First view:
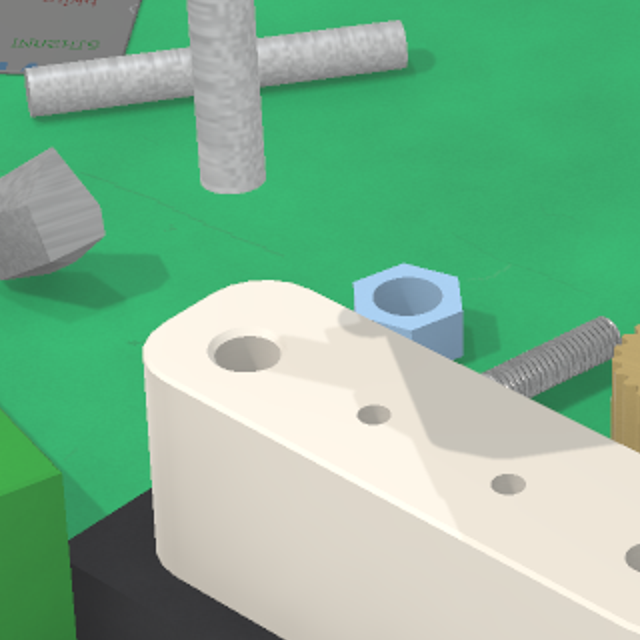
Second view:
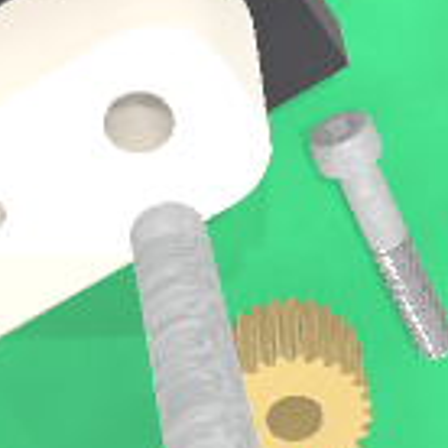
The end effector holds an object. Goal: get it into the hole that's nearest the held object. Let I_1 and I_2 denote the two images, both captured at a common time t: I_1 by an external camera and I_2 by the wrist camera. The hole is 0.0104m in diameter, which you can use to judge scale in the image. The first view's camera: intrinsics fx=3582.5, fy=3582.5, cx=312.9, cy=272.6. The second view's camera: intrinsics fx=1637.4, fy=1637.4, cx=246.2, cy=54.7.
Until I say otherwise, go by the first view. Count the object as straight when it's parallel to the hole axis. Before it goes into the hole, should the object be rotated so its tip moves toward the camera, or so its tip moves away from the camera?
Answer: It should be rotated so its tip moves away from the camera.
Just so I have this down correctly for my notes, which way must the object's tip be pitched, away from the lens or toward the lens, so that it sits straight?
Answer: Away
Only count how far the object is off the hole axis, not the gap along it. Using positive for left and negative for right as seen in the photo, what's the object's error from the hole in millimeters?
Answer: +0.9 mm
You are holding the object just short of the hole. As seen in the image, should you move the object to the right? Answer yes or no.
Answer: Yes
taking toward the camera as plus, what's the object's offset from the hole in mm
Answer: -3.7 mm
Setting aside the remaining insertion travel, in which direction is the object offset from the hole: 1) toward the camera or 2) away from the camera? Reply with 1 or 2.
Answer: 2
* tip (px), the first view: (233, 179)
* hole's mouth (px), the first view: (247, 349)
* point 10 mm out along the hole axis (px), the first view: (244, 295)
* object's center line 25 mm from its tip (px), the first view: (222, 29)
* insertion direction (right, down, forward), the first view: [0.03, 0.84, 0.55]
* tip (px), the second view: (168, 233)
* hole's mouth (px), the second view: (139, 127)
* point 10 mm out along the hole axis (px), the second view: (139, 161)
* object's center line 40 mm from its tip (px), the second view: (208, 431)
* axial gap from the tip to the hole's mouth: 28.9 mm
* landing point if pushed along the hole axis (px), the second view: (164, 125)
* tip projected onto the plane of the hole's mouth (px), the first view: (241, 336)
